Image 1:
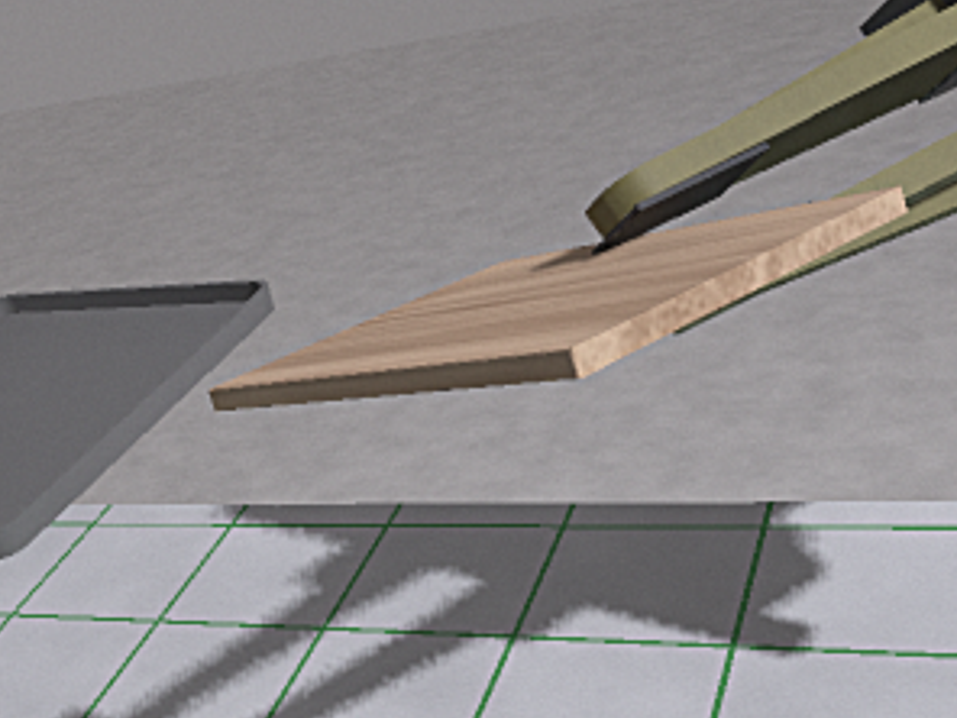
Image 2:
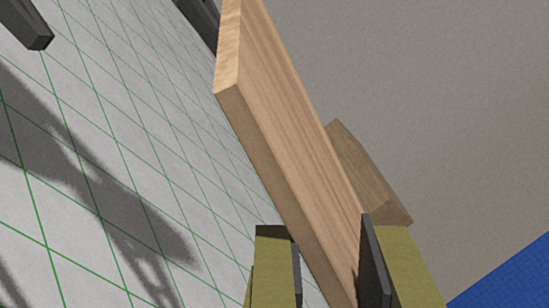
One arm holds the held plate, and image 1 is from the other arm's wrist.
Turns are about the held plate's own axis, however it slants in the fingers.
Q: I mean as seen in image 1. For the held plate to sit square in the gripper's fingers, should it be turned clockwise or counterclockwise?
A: counterclockwise
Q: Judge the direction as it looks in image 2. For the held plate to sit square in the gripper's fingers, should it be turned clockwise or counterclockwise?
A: clockwise
